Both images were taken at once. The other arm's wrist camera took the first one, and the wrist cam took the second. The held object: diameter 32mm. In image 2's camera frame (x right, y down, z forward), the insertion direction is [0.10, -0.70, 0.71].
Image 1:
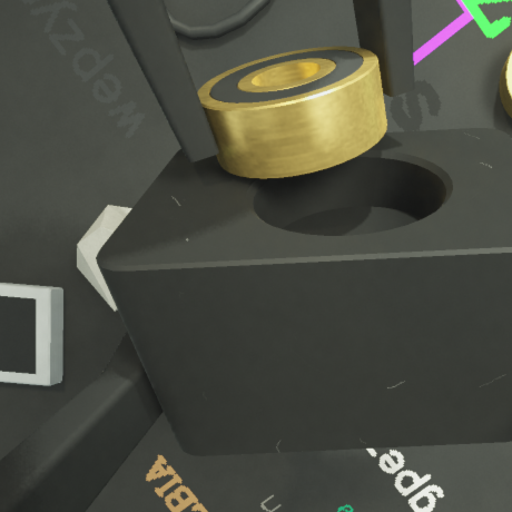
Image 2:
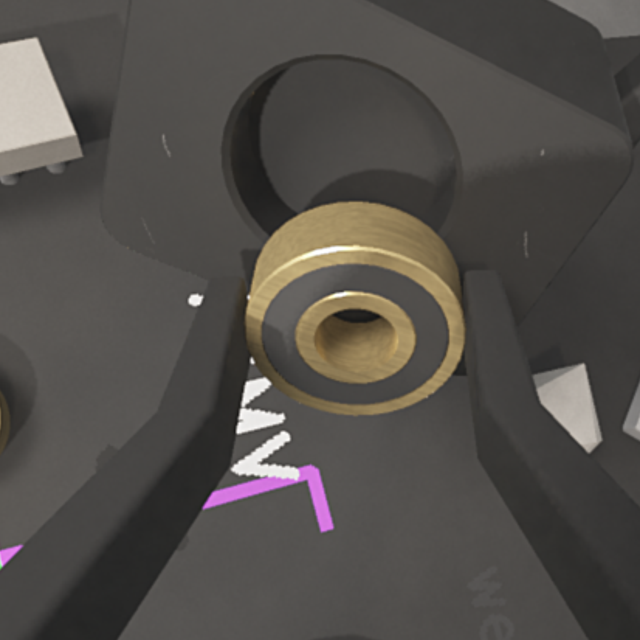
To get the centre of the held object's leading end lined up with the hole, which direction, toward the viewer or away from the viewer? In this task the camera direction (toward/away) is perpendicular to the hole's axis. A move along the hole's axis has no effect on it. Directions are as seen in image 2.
Toward
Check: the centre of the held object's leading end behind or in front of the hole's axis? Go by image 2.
Behind
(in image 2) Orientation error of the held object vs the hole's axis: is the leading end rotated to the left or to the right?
Left
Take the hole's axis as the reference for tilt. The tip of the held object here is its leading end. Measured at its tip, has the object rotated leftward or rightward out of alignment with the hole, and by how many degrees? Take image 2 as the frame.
Leftward, 6.8°
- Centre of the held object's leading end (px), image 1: (302, 138)
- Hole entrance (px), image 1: (349, 186)
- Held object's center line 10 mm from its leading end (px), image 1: (288, 82)
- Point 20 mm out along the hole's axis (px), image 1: (338, 53)
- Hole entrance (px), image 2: (341, 180)
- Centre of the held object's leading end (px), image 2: (357, 293)
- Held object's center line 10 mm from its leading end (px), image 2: (356, 335)
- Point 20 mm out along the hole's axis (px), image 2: (315, 261)
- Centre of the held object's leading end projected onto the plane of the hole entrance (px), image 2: (360, 280)
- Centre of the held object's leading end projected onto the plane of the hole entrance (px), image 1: (305, 156)
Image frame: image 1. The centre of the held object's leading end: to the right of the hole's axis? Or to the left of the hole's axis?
Left
